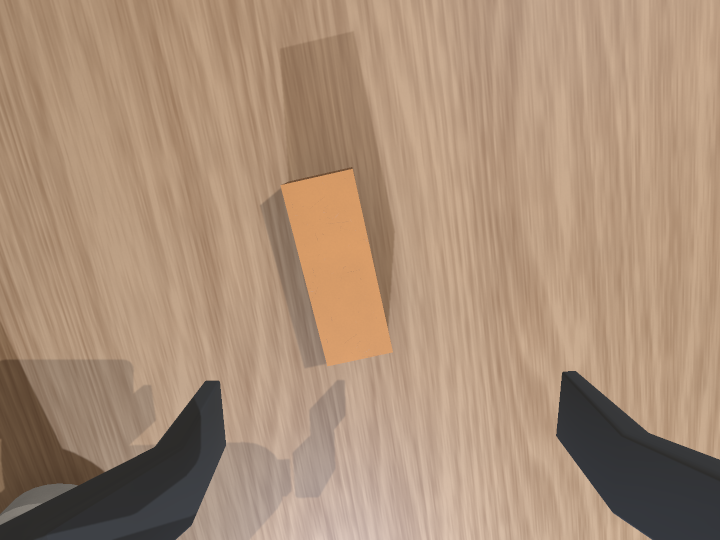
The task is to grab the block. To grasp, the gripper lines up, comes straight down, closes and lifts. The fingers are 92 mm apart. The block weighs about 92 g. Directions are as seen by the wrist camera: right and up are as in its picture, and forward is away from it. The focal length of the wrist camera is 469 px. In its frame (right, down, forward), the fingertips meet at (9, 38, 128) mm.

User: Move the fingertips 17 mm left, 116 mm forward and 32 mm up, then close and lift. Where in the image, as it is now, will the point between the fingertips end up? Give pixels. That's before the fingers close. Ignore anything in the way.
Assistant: (343, 281)

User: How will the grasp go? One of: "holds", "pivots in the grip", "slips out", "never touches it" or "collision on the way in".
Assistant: holds

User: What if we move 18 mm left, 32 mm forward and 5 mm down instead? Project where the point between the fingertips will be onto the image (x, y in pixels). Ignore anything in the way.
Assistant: (333, 395)

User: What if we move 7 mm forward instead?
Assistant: (390, 402)
